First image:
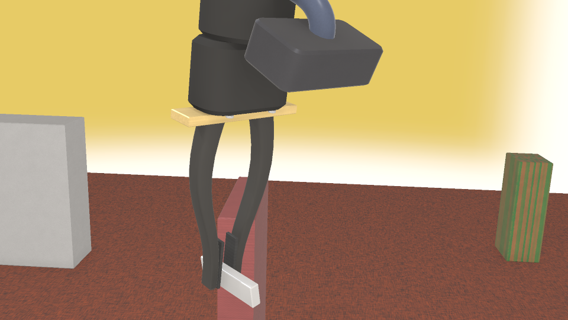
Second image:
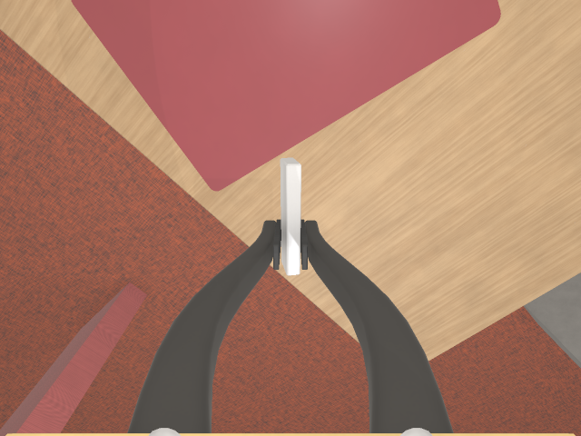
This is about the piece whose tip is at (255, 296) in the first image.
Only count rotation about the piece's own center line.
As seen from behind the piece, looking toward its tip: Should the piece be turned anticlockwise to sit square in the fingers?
yes
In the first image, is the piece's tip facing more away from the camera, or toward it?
toward
